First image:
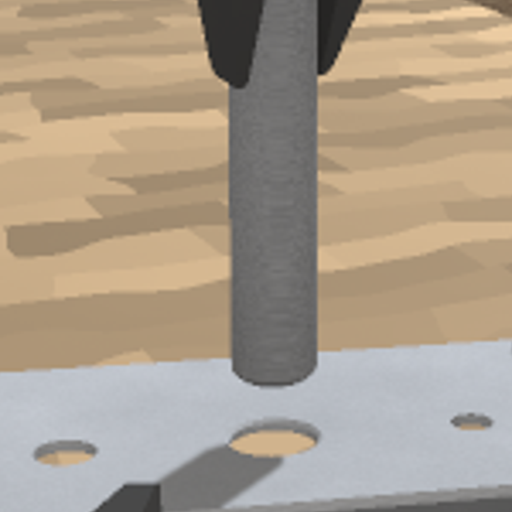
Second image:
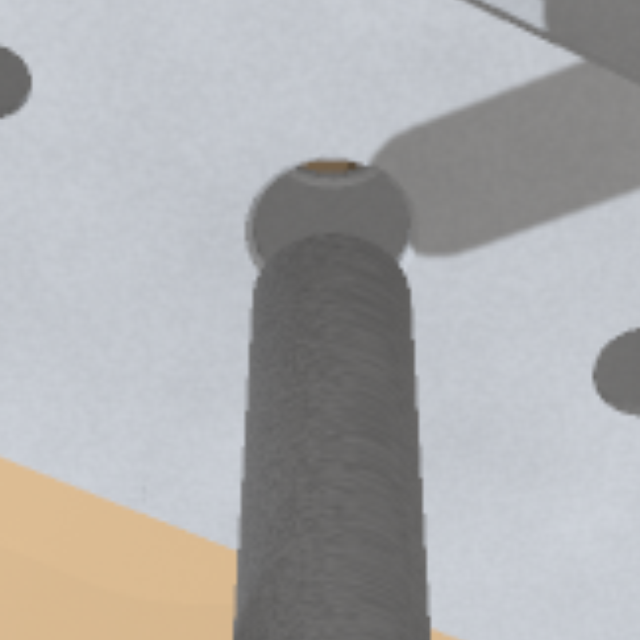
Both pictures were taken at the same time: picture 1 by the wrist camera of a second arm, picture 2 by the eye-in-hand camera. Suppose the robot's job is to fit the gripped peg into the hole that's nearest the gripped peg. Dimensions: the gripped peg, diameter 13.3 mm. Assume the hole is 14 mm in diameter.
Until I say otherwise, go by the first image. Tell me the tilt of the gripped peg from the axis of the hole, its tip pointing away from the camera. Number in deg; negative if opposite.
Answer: 0
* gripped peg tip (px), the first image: (274, 374)
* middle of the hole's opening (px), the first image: (273, 436)
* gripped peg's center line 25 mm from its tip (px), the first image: (273, 222)
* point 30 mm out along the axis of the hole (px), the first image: (272, 257)
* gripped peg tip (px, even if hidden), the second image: (331, 294)
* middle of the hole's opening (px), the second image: (331, 232)
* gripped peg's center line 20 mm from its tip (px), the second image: (331, 431)
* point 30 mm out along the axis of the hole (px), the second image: (331, 428)
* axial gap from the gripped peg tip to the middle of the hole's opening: 10.7 mm
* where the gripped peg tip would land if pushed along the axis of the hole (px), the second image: (331, 230)
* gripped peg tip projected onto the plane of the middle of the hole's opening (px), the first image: (274, 437)
